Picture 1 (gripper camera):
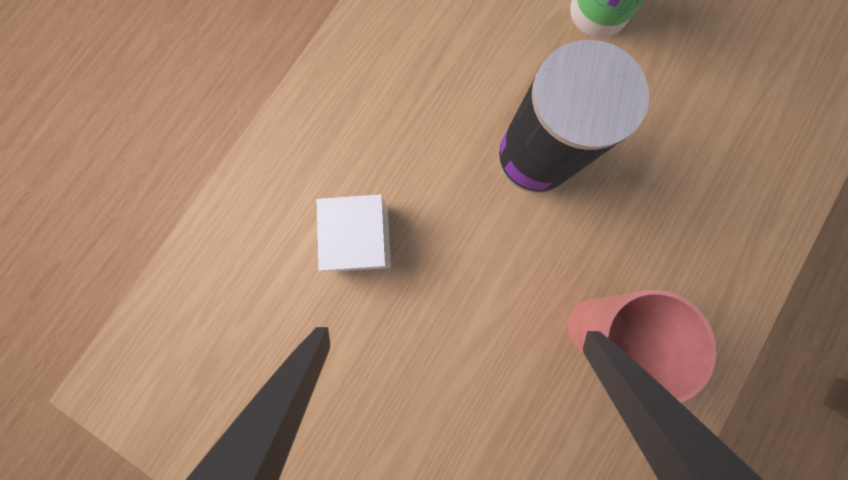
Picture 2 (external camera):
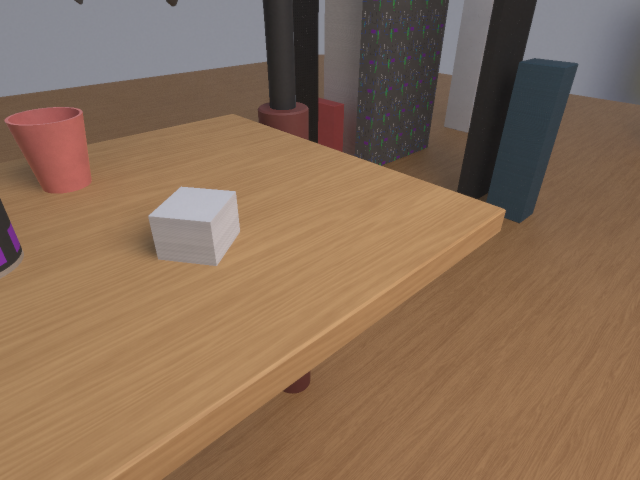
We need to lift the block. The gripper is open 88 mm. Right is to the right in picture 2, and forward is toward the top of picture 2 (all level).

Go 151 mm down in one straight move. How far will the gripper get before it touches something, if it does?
All the way
